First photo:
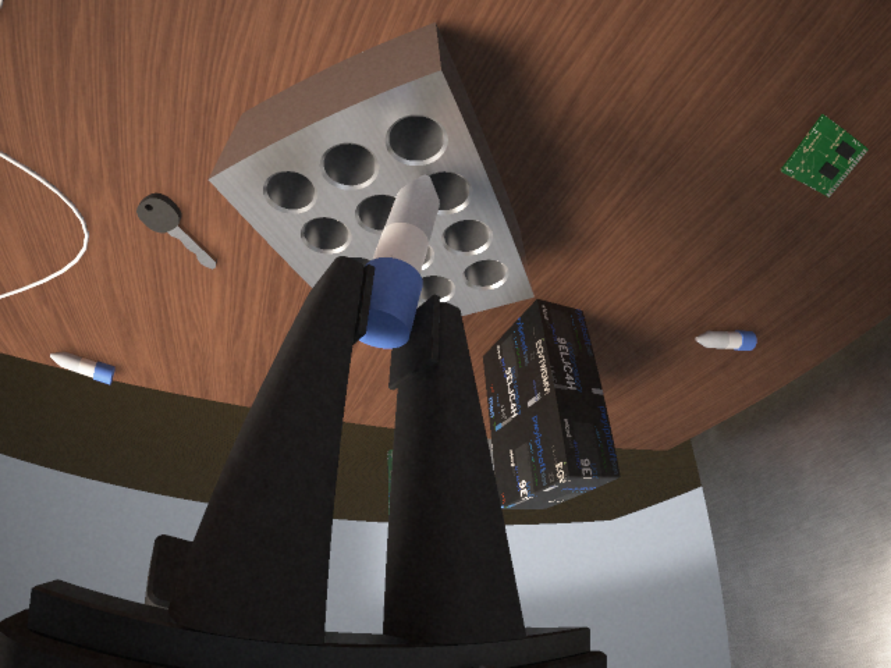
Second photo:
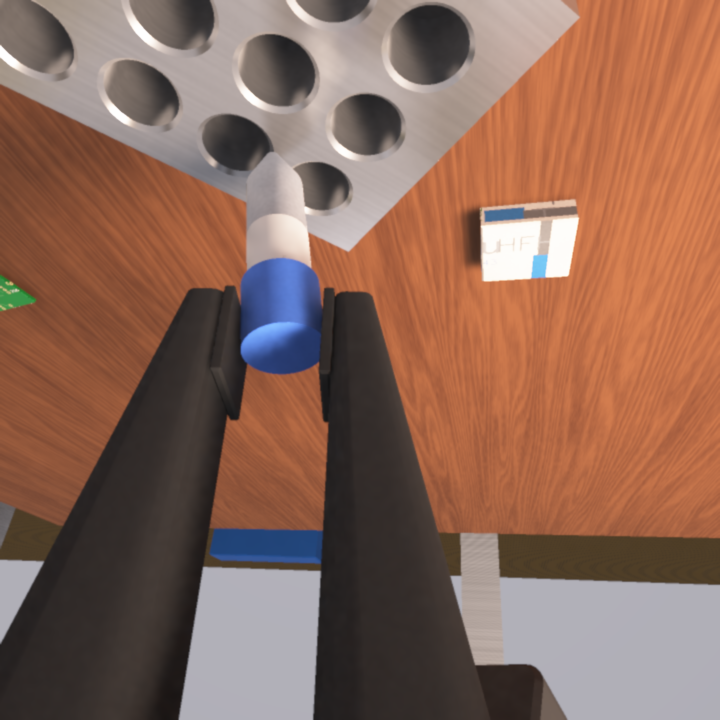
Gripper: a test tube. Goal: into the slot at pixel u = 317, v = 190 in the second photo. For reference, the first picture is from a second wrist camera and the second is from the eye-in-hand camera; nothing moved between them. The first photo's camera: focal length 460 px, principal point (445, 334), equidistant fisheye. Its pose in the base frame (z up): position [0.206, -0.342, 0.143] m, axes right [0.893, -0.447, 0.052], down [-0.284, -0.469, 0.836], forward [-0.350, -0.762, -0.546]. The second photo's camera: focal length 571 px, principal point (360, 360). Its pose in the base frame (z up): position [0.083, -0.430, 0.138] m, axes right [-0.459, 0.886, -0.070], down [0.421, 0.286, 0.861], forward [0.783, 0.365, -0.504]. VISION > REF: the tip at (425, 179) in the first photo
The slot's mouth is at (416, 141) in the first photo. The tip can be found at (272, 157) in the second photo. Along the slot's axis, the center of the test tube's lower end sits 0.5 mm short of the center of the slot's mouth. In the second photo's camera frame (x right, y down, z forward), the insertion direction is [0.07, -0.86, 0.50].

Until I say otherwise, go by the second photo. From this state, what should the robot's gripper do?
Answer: Swing the test tube's rear end 10 degrees left and 8 degrees farther from the camera, pivoting on its tip. Shift the test tube 11.0 mm right and 6.7 mm farther from the camera. Then push it straight in.
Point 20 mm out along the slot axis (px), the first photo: (417, 187)
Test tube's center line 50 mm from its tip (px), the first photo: (379, 319)
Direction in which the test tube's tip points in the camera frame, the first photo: [0.16, -0.81, 0.57]
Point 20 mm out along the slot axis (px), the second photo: (307, 257)
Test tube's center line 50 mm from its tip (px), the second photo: (283, 337)
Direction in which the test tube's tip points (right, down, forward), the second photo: [-0.12, -0.80, 0.58]
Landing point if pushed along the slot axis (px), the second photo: (273, 156)
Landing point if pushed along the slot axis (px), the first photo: (425, 178)
